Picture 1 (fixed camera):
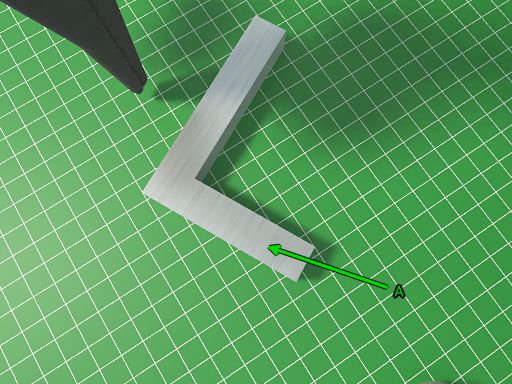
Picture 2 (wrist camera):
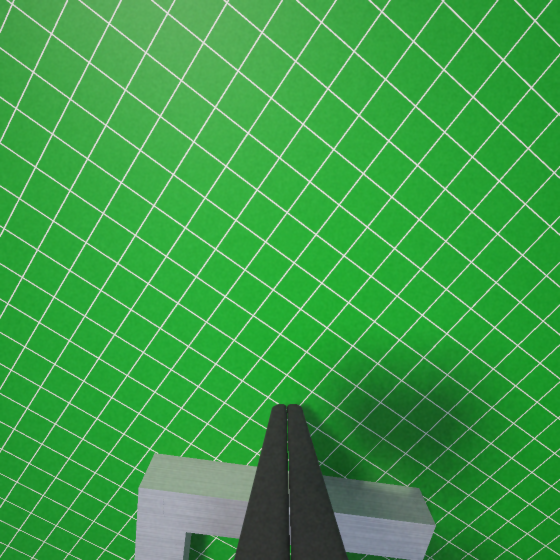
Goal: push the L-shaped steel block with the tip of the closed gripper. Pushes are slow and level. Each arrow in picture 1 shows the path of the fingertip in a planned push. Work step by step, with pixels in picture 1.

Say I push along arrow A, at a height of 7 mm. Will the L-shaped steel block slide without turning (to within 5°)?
Center of mass: [228, 155]
Path: [386, 287] to [270, 247]
Looking along the push, its line passes 44 mm left of the center of mass.
Pushing on the left turns it clockwise.
Answer: No.
